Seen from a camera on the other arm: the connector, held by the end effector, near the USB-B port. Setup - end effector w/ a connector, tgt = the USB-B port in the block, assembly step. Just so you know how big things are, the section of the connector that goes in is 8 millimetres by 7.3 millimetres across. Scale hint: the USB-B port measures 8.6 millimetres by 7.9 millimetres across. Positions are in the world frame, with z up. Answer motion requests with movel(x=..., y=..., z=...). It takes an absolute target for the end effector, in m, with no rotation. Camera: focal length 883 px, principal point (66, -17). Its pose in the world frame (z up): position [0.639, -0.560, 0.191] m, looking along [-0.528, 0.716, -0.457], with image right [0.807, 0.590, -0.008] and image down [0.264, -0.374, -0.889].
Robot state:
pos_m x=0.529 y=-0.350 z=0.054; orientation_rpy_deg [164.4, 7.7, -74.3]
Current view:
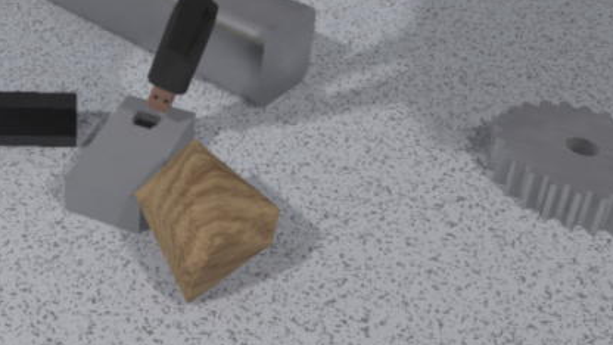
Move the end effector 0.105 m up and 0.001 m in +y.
movel(x=0.529, y=-0.349, z=0.159)
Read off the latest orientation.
[164.4, 7.7, -74.3]
